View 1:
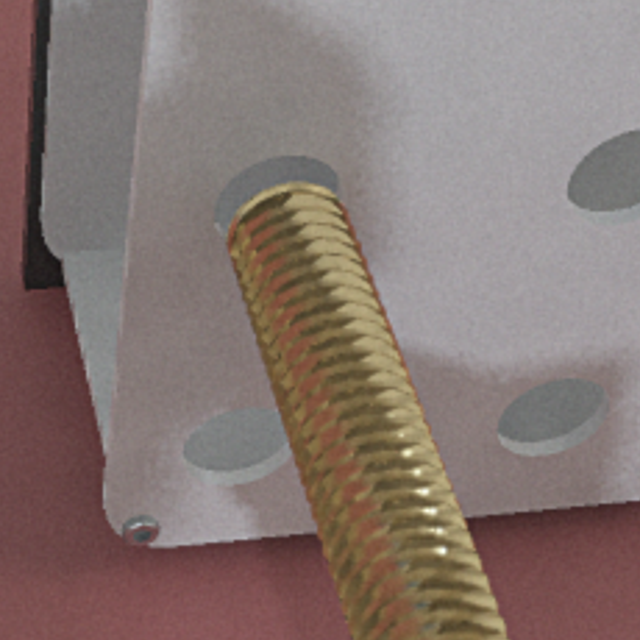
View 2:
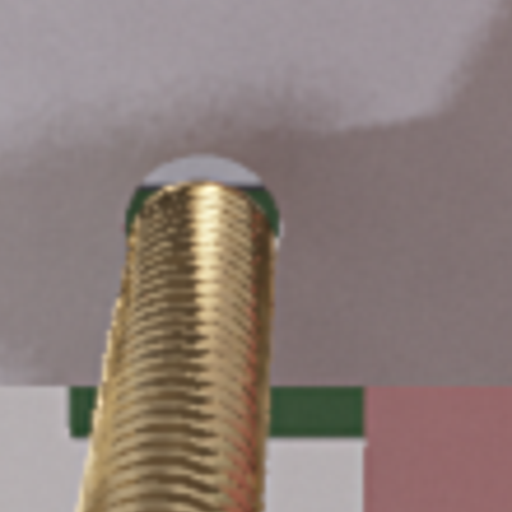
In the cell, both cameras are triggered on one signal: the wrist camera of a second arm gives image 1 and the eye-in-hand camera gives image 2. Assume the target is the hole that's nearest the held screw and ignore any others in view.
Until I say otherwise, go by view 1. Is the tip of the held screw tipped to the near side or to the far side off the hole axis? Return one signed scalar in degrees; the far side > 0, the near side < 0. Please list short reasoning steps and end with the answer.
If it were straight, the held screw would be seen about 46° from end-on
It's seen about 43° from end-on
Its back end leans 46 - 43 = 3° to the near side, so its tip points to the far side
Answer: +3
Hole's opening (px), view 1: (278, 205)
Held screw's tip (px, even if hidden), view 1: (285, 227)
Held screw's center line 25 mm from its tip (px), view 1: (333, 363)
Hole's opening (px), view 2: (202, 230)
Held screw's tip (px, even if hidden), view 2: (203, 245)
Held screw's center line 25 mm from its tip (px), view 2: (190, 352)
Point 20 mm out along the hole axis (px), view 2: (202, 310)
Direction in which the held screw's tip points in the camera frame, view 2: [-0.02, -0.55, 0.84]
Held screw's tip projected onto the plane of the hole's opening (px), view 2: (203, 230)
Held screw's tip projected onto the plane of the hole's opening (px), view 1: (278, 205)
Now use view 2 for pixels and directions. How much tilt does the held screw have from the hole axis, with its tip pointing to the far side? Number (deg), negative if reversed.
-1
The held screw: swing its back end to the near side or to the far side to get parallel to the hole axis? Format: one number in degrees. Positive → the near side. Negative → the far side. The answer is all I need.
+1
